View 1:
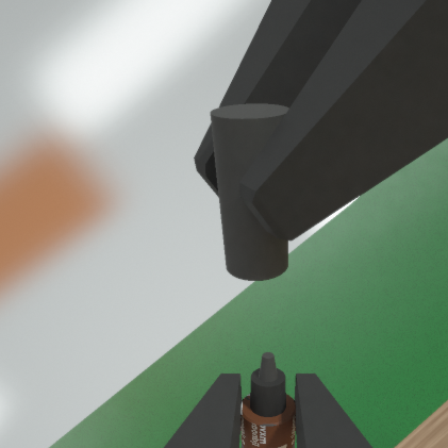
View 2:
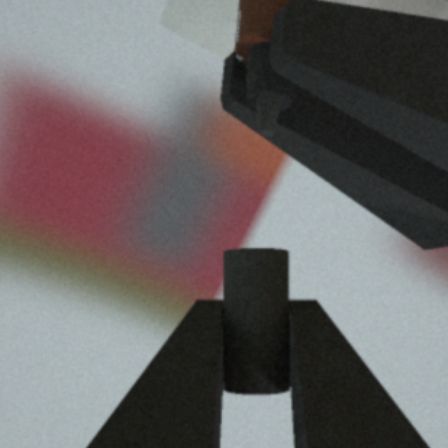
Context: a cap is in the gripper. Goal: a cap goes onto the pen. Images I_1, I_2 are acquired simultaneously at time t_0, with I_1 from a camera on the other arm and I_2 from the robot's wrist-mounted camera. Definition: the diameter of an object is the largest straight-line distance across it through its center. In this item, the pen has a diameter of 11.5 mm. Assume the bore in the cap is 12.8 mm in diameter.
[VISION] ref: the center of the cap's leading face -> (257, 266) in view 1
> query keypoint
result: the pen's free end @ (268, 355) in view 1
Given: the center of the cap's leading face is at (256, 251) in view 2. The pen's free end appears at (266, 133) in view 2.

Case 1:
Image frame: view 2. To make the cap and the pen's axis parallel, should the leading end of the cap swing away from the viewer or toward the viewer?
Away
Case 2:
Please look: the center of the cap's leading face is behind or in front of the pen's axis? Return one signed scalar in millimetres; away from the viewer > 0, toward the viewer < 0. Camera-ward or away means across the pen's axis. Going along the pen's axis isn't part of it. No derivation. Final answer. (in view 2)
+3
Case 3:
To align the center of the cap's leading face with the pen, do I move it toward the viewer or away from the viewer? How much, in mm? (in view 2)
Toward, 3 mm
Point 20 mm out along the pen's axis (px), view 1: (268, 289)
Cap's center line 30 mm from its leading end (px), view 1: (250, 121)
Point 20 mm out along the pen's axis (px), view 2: (258, 219)
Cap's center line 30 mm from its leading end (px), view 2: (256, 382)
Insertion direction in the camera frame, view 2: [0.09, -0.99, 0.09]
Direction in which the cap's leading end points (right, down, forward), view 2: [0.00, -1.00, 0.01]
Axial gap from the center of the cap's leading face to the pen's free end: 27 mm
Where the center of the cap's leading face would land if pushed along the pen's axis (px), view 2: (266, 138)
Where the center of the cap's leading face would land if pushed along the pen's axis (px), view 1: (258, 358)
